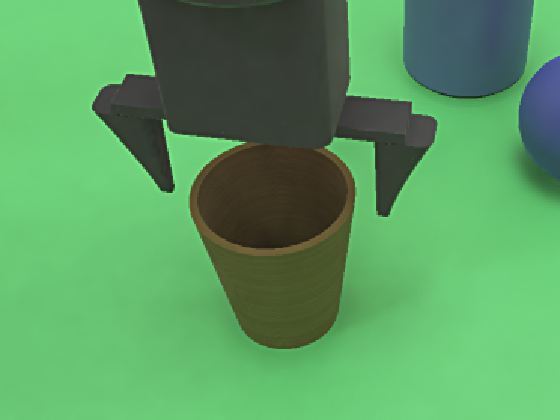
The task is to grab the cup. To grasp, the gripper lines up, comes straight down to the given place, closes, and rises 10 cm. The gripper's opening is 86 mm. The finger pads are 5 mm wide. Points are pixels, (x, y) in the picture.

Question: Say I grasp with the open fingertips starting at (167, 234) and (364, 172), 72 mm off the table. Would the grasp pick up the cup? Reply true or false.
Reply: true
